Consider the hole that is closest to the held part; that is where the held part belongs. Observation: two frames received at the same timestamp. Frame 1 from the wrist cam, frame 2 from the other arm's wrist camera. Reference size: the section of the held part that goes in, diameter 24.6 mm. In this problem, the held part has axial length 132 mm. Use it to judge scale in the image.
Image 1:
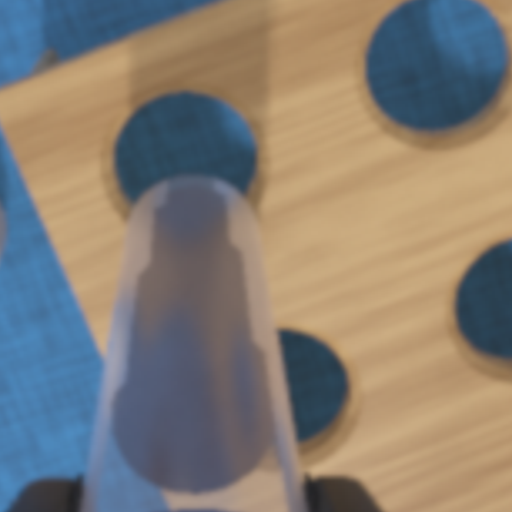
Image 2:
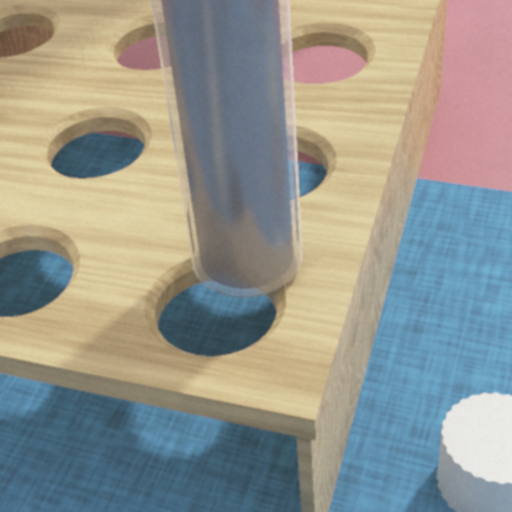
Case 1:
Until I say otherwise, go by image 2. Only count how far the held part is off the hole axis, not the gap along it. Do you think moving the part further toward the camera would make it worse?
No

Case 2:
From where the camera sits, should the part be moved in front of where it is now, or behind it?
in front

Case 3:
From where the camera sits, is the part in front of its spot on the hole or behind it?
behind

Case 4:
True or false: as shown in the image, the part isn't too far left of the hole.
True
